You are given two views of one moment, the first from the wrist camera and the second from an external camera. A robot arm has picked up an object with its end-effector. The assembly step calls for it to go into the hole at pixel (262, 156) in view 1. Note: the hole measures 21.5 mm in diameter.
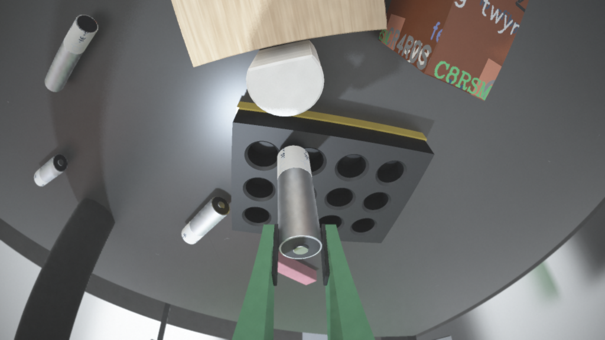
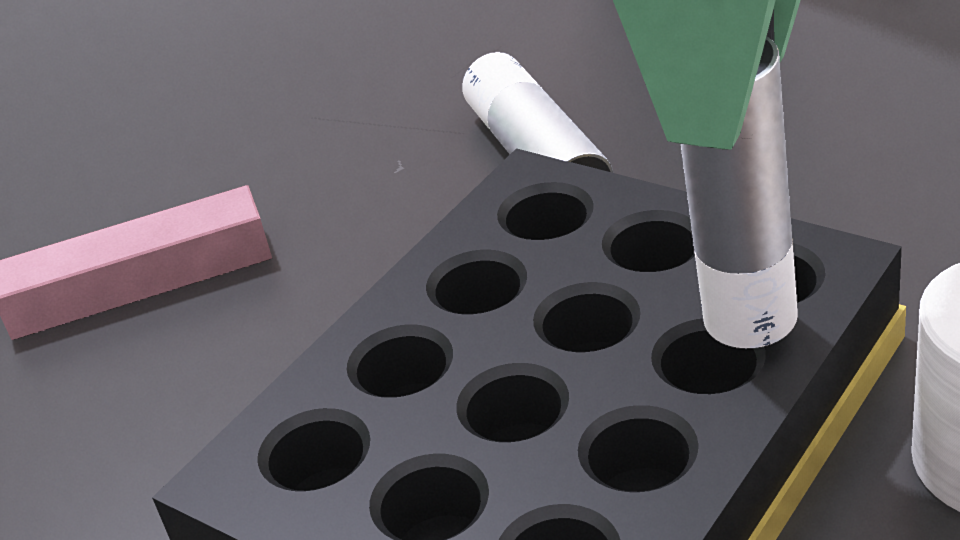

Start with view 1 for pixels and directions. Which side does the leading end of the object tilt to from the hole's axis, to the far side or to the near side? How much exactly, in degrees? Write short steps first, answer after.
If it were straight, the object would be seen about 36° from end-on
It's seen about 38° from end-on
Its rear end leans 38 - 36 = 2° to the far side, so its leading end points to the near side
=> near side, 2°
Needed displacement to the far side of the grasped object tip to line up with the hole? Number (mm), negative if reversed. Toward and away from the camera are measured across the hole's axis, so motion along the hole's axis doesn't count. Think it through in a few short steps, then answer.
View 1: leading end at (292, 158), hole at (262, 156)
View 2: leading end at (750, 316), hole at (770, 273)
Let g be the gap along the axis, d the offset away from view 1's camera, and s the offset to the right in view 1
s ≈ 20.6 mm
In view 1 it looks -2.3 mm out along the axis: 0.6 g + 0.8 d - 0.08 s = -2.3
In view 2 it looks -4.7 mm across the axis (right is positive): -0.92 d - 0.4 s = -4.7
Solving: g = 4.0 mm, d = -3.8 mm
=> 3.8
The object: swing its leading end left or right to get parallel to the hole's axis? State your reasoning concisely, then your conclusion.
Leading end at (292, 158)
50 mm back along its center line: (297, 216)
If it were straight, that would be at (292, 215)
The difference has a component of 5.8 px right
At about 1.9 px/mm, that's 5.8 / 1.9 = 3.1 mm
Its rear end leans asin(3.1 / 50) = 4° that way, so its leading end points left
=> right
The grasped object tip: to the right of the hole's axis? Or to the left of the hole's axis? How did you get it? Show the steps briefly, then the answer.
Leading end at (292, 158), hole at (262, 156)
Gap along the axis ≈ 3.9 mm
Pushed straight in, it lands at (293, 154)
Its miss has a component of 30.2 px right
Scale that way ≈ 1.47 px/mm
Offset = 30.2 / 1.47 = 20.5 mm
=> right
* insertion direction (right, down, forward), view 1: [-0.02, -0.63, 0.78]
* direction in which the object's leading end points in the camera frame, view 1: [-0.08, -0.65, 0.76]
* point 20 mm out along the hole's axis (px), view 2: (768, 205)
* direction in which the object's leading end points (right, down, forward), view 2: [0.20, 0.75, 0.64]
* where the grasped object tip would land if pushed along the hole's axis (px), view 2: (750, 329)
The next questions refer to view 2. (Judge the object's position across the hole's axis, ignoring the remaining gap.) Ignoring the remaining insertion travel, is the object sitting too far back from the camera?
No.
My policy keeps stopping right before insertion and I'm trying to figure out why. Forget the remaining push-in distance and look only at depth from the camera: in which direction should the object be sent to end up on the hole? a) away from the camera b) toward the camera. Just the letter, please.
a
